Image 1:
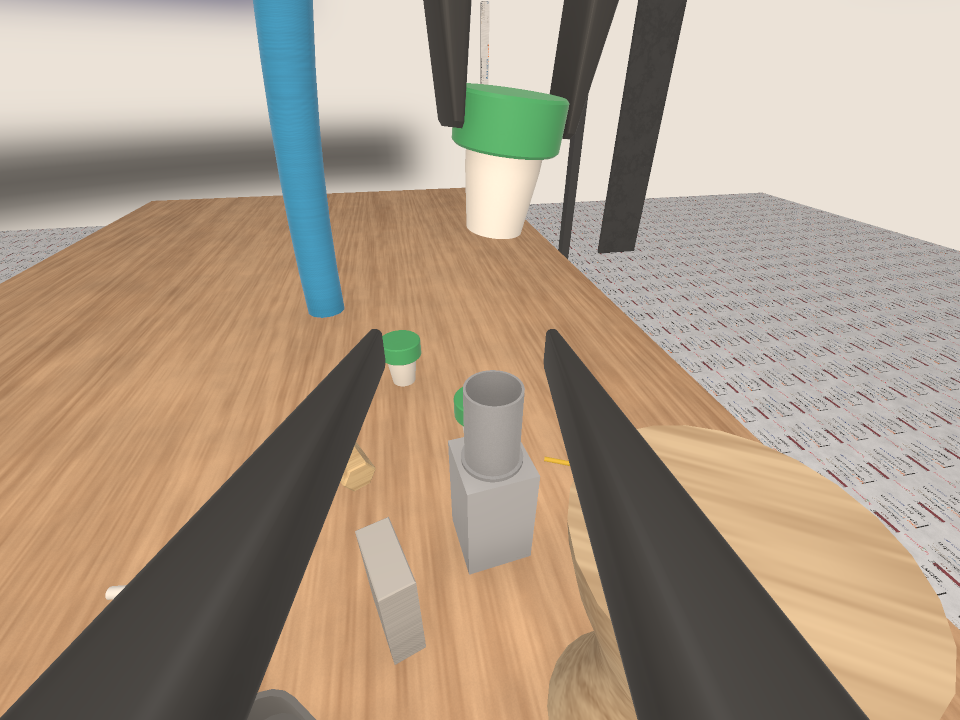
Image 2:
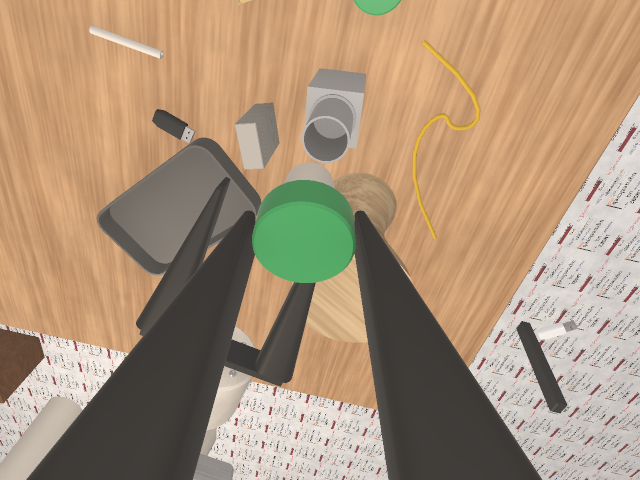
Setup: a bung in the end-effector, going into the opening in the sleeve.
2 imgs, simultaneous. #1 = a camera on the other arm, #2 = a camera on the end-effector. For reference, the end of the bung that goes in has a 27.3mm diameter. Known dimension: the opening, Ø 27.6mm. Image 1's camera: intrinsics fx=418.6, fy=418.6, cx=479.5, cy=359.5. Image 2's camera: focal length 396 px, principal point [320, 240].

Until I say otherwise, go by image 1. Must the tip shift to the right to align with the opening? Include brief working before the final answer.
Tip at [493, 228], opening at [493, 388]
Gap along the axis ≈ 76.1 mm
Pushed straight in, it lands at [490, 382]
Its miss has a component of 3.1 px to the left
Scale that way ≈ 2.03 px/mm
Offset = 3.1 / 2.03 = 1.5 mm
So: Yes
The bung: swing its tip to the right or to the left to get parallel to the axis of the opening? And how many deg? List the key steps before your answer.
Tip at [493, 228]
30 mm back along its center line: [505, 145]
If it were straight, that would be at [495, 144]
The difference has a component of 9.9 px to the right
At about 2.81 px/mm, that's 9.9 / 2.81 = 3.5 mm
Its tail end leans asin(3.5 / 30) = 7° that way, so its tip points to the left
So: 7 deg right
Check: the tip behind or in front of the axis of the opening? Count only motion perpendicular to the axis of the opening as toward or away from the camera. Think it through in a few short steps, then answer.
Image 1: tip at [493, 228], opening at [493, 388]
Image 2: tip at [309, 183], opening at [325, 140]
Let g be the gap along the axis, d the offset away from image 1's camera, and s the offset to the right in image 1
s ≈ -1.5 mm
In image 1 it looks 63.2 mm out along the axis: 0.79 g + 0.61 d = 63.2
In image 2 it looks 20.6 mm out along the axis: 0.33 g - 0.93 d + 0.13 s = 20.6
Solving: g = 76.3 mm, d = 4.7 mm
So: Behind
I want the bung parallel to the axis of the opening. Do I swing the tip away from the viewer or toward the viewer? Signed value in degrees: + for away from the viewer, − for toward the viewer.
-3
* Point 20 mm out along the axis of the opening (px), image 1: [494, 353]
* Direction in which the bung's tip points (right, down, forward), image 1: [-0.12, 0.80, 0.59]
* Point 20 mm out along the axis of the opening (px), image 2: [322, 151]
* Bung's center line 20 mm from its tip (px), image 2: [307, 207]
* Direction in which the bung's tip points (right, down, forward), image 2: [0.03, -0.61, 0.79]
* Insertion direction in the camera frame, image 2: [0.12, -0.54, 0.84]
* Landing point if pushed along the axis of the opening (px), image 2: [326, 132]
